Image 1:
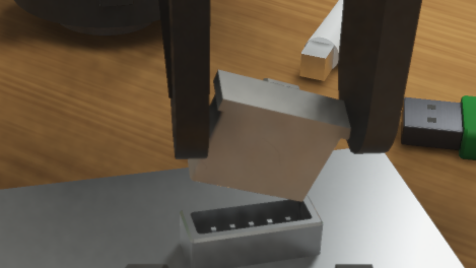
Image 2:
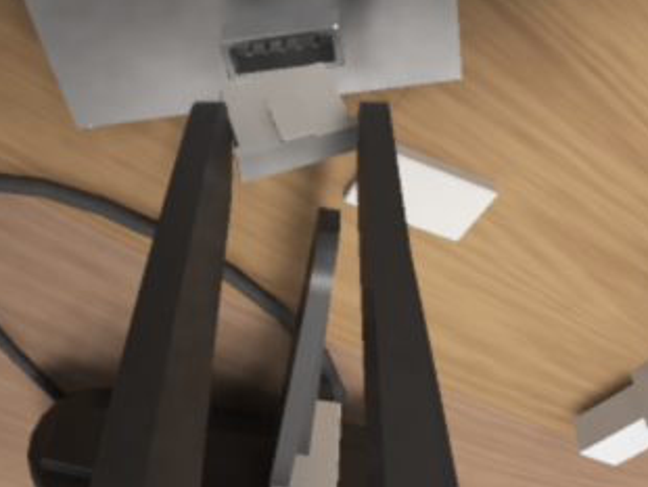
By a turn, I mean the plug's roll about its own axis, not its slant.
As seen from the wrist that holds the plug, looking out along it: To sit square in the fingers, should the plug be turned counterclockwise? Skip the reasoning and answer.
no

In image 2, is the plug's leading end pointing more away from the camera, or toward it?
away
